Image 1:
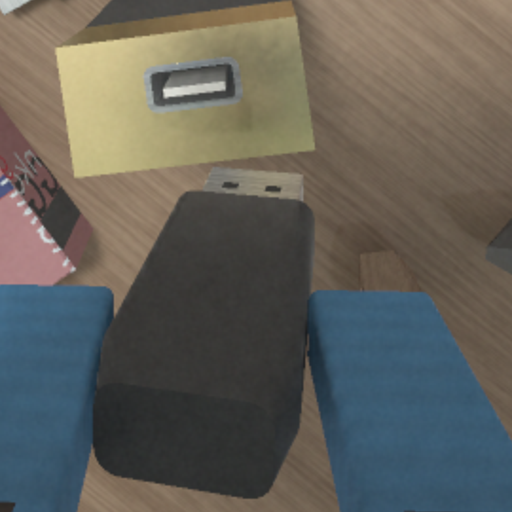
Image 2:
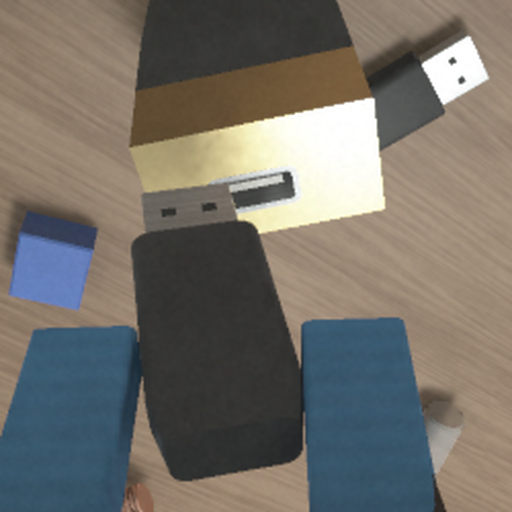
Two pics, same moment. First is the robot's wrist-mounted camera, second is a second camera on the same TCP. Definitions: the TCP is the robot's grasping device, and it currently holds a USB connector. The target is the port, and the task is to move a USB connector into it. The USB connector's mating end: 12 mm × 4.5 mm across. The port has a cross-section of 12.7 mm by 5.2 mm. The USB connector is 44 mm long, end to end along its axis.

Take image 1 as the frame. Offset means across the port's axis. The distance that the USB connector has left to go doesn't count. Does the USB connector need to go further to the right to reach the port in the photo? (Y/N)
N
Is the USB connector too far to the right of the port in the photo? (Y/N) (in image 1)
Y
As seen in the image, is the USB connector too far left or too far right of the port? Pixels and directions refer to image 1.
Too far right
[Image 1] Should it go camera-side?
Yes.
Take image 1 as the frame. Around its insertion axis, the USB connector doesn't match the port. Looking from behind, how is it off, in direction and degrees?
Clockwise by 9°
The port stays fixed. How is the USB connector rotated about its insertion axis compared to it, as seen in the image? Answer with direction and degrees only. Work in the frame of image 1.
clockwise 9 degrees
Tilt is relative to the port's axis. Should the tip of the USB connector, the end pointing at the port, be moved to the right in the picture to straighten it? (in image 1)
No
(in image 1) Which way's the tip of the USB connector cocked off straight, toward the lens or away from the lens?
Toward
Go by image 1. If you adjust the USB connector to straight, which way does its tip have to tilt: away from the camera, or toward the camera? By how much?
Away from the camera, 2 degrees
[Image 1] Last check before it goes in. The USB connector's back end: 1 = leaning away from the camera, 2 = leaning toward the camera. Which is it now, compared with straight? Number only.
1
